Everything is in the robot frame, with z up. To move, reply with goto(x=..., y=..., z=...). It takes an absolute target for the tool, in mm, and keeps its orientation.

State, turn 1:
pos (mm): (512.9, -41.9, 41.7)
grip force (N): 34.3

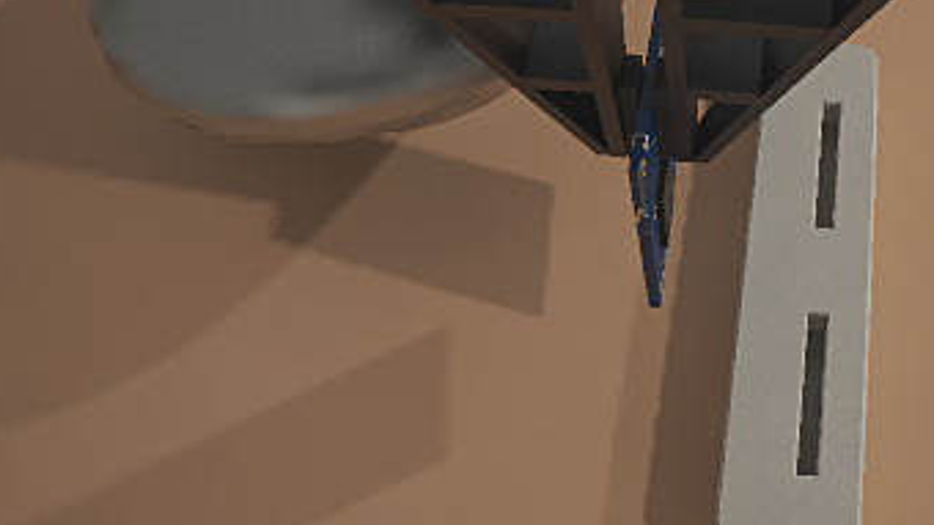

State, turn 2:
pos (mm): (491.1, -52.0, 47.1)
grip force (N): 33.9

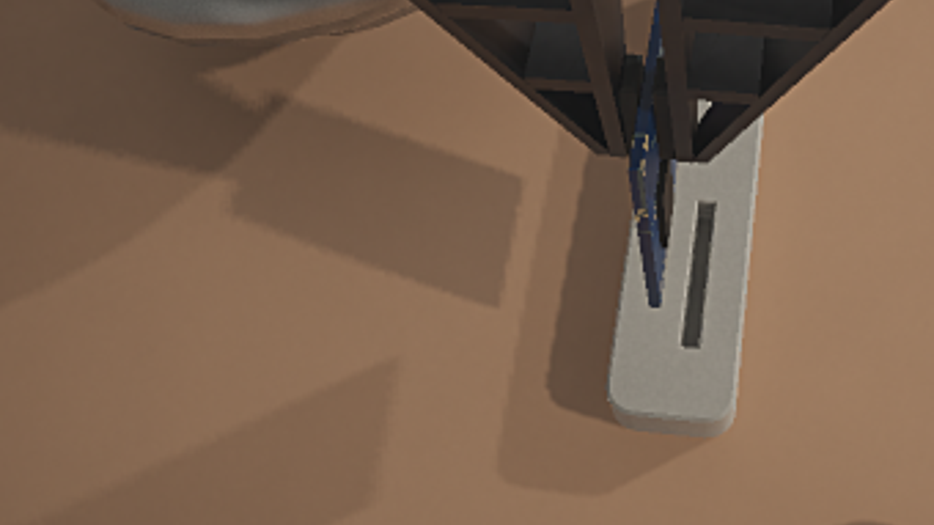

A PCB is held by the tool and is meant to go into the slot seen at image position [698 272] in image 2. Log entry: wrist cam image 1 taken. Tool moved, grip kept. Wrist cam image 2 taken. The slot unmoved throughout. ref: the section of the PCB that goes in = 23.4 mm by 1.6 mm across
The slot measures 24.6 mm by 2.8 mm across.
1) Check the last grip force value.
33.9 N
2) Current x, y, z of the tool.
(491.1, -52.0, 47.1)
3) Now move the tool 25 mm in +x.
goto(x=516.1, y=-52.0, z=47.1)
